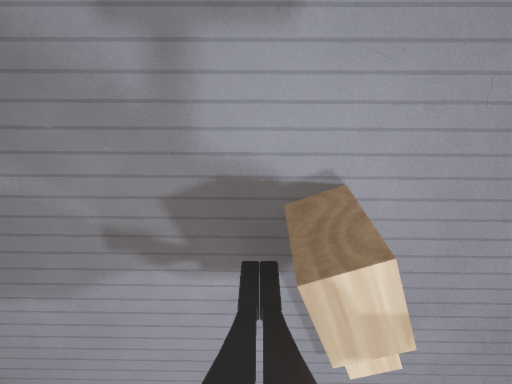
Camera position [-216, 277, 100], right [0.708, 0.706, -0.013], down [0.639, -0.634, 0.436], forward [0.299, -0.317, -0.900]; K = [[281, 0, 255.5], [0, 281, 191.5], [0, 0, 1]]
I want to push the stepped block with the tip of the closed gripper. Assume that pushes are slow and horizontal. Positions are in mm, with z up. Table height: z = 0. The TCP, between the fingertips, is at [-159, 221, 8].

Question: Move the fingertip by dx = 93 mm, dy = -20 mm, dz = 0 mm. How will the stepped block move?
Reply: It slides along with almost no turn.

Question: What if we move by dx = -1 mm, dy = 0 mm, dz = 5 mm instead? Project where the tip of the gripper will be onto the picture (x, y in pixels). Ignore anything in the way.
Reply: [257, 273]

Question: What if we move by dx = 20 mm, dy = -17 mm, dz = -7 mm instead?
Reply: [264, 300]

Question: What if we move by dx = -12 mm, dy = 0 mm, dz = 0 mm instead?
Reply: [238, 250]
